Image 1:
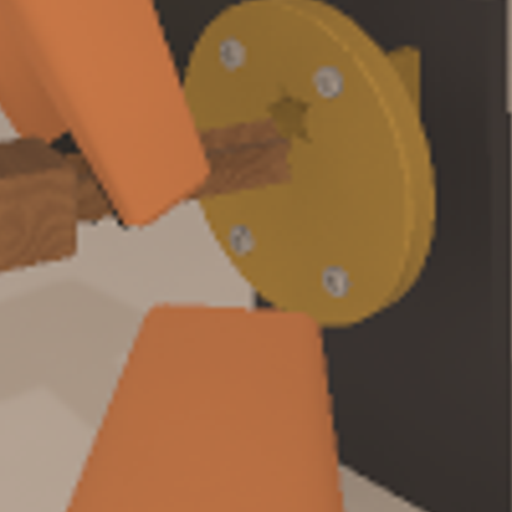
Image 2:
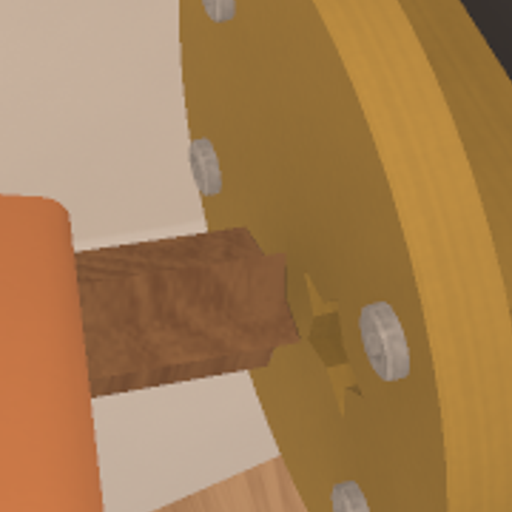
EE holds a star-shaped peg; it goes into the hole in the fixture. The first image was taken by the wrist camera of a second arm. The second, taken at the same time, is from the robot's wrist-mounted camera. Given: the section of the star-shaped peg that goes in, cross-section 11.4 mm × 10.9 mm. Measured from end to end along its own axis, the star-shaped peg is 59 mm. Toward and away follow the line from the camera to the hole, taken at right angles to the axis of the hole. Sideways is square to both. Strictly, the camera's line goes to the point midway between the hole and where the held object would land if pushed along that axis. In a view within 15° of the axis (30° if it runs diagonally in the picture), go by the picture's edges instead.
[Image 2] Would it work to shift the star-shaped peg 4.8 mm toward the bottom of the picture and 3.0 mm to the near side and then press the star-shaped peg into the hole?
No. Swing the star-shaped peg's rear end 3 degrees toward the bottom of the picture and 12 degrees to the far side, pivoting on its tip. Then make that move, and slide it straight in.
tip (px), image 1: (278, 152)
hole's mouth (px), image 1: (289, 116)
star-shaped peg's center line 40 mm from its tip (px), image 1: (66, 192)
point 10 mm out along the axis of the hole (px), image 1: (247, 131)
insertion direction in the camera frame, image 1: [0.74, -0.16, 0.65]
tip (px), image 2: (268, 295)
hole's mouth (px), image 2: (330, 344)
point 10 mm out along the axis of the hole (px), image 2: (217, 372)
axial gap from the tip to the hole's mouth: 3.2 mm
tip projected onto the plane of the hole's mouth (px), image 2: (303, 286)
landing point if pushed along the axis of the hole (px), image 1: (291, 147)

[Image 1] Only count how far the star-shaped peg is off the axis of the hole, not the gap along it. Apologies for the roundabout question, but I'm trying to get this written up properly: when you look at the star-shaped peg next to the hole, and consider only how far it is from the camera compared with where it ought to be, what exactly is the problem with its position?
It's too far from the camera

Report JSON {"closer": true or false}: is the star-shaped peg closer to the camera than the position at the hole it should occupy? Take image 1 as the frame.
{"closer": false}
